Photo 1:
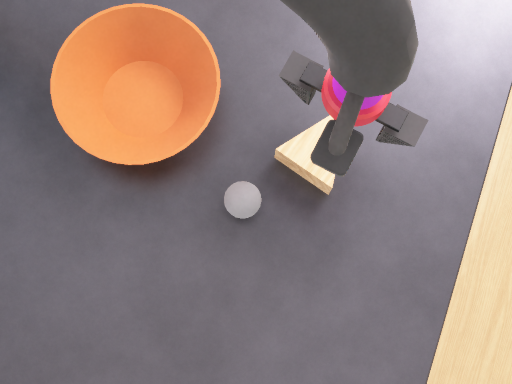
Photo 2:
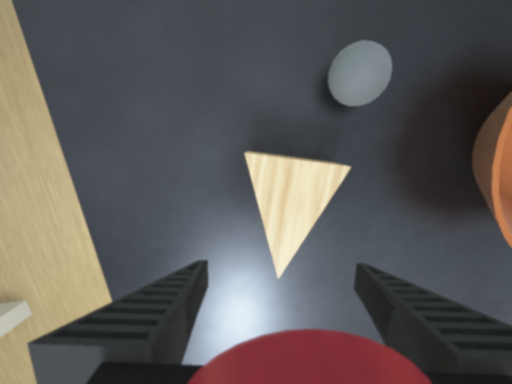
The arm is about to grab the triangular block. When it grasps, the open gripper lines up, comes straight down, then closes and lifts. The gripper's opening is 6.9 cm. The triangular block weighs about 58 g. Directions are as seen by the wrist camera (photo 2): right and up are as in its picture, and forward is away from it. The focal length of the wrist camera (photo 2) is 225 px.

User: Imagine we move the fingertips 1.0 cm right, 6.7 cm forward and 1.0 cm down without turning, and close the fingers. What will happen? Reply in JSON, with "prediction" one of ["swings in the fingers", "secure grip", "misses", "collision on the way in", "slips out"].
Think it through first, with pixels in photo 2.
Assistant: Open fingertips: (239, 254) and (329, 256)
Their height above the table: 1.6 cm
Way in: clear.
The fingers overlap it by 1.8 cm from their tips.
Width at the pads: 1.1 cm
Once gripped, the pads press on it about 20° from head-on.
Weight: about 58 g
Center of mass: (287, 196), 4.7 cm horizontally from the middle of where it's gripped
The pads can hold that.
Answer: {"prediction": "secure grip"}

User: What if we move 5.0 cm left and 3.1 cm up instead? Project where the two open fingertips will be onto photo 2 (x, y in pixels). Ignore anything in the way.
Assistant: (103, 208) and (248, 210)

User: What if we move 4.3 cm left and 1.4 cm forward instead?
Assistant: (133, 263) and (261, 266)

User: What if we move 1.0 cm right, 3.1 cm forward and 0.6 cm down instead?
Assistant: (235, 265) and (349, 267)

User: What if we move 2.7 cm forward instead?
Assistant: (217, 256) and (334, 258)

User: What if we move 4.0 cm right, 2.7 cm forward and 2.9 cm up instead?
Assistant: (285, 207) and (403, 209)
